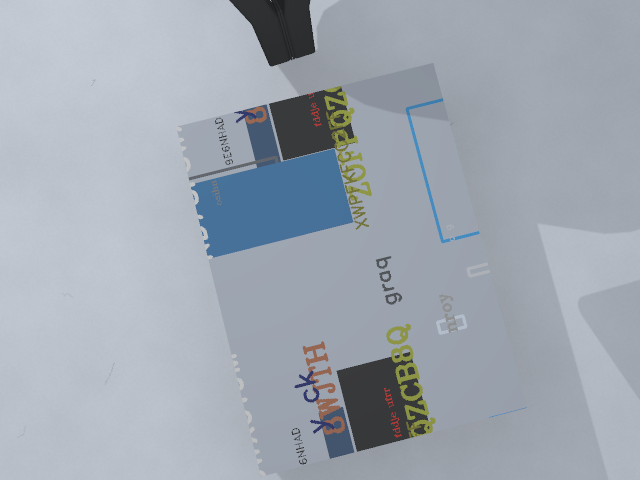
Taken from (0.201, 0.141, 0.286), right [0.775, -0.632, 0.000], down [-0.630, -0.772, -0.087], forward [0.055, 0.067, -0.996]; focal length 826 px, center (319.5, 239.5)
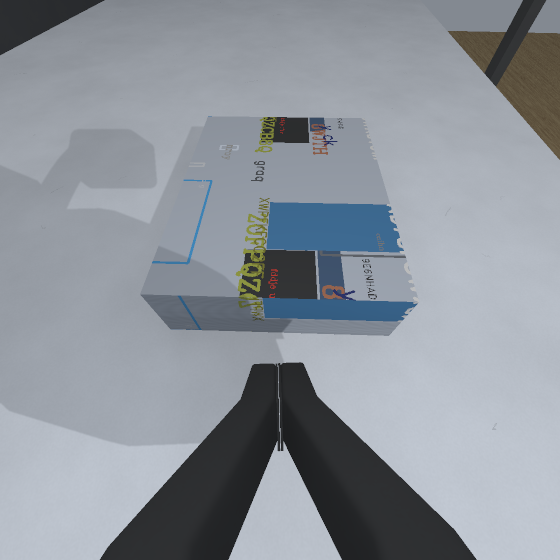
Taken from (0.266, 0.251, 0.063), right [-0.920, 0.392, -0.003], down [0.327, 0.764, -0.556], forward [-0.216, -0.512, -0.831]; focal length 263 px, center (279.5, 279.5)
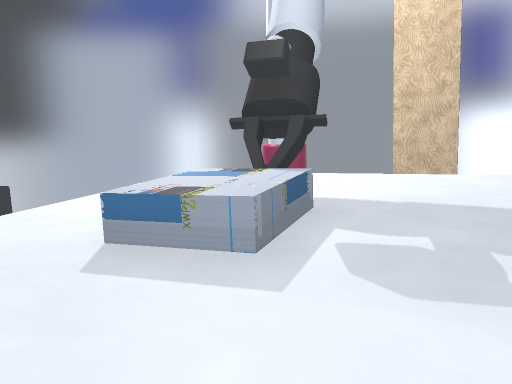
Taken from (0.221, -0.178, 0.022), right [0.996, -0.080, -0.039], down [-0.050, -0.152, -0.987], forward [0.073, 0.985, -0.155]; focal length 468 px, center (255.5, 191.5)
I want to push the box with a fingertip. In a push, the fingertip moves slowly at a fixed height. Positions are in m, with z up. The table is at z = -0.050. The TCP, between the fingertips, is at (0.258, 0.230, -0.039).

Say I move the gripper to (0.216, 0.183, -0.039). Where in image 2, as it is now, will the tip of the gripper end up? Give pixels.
(319, 257)

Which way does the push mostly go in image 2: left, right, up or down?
up

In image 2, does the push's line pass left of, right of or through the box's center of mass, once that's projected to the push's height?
Right of it

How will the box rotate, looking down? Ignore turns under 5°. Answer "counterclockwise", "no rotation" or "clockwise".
counterclockwise

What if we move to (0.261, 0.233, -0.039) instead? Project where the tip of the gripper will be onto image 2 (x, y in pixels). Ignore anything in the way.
(275, 396)

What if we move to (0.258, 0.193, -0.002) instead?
(233, 248)
